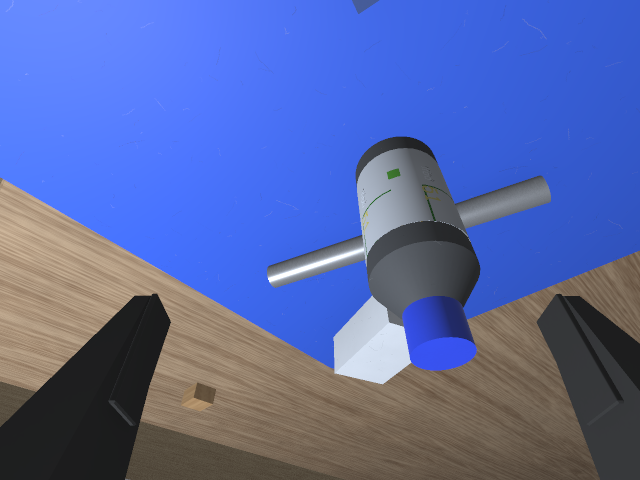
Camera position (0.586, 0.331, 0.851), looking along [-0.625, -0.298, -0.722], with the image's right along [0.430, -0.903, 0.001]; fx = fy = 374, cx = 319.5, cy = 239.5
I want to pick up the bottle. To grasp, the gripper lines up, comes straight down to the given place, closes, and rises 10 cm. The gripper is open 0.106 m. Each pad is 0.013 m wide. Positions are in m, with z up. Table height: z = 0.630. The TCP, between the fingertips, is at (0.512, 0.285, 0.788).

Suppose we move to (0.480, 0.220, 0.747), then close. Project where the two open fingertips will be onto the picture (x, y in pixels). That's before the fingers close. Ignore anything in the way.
(324, 306) and (552, 306)

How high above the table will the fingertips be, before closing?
0.117 m

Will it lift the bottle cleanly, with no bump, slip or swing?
Yes.
